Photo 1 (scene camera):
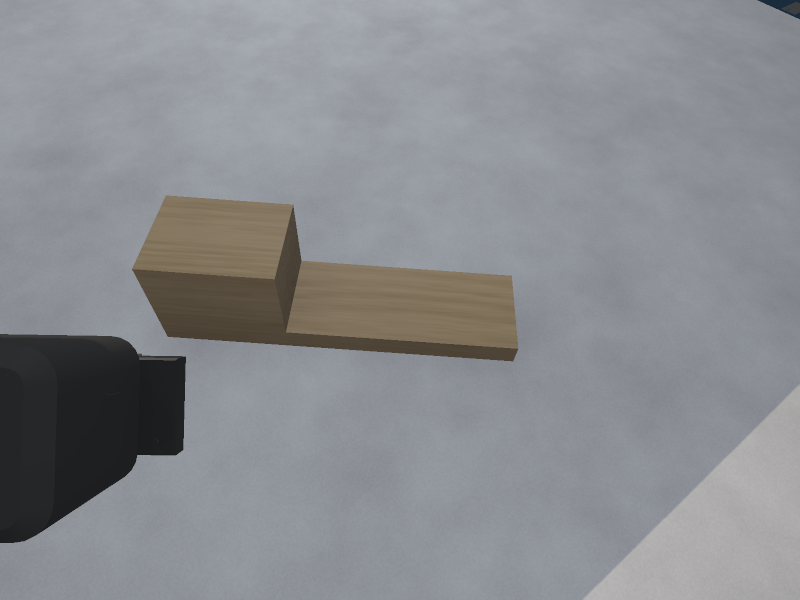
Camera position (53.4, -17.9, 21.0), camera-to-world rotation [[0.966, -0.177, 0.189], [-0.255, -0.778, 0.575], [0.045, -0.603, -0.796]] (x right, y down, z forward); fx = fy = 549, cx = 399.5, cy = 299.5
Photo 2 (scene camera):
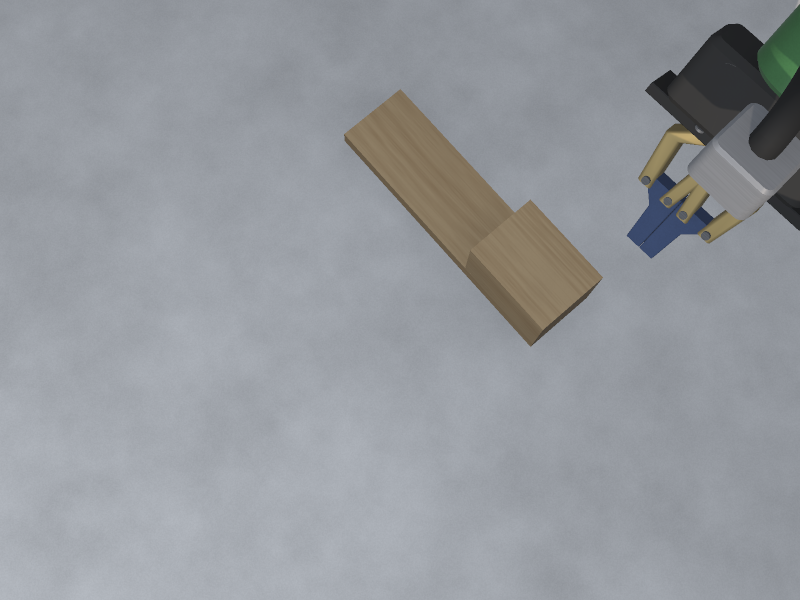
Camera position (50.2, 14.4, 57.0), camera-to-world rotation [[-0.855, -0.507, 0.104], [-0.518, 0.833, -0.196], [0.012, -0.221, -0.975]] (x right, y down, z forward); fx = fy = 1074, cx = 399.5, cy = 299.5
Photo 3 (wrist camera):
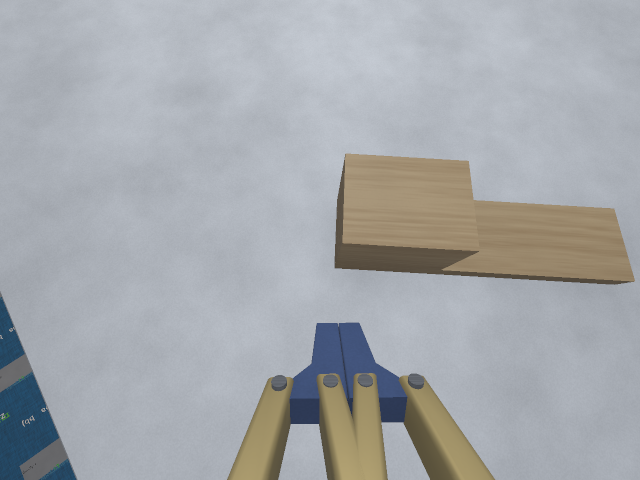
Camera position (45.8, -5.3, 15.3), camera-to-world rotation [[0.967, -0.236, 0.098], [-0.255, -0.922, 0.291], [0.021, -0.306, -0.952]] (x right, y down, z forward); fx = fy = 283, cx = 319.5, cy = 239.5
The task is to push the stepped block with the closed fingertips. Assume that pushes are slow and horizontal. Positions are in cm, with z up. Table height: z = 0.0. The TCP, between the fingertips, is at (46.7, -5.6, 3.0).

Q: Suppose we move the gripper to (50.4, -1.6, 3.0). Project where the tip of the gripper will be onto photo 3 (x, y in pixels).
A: (390, 224)

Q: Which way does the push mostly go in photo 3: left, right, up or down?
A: up

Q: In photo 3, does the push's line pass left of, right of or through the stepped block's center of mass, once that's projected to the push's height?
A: Left of it

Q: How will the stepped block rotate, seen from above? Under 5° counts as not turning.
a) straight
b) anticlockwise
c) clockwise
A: c

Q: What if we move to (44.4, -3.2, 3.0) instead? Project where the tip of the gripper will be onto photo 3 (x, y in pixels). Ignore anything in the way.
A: (271, 289)

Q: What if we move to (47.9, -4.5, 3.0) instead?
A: (356, 297)

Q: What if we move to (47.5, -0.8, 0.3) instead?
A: (323, 240)

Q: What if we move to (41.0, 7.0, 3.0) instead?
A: (167, 115)

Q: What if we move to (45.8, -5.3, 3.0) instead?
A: (313, 329)
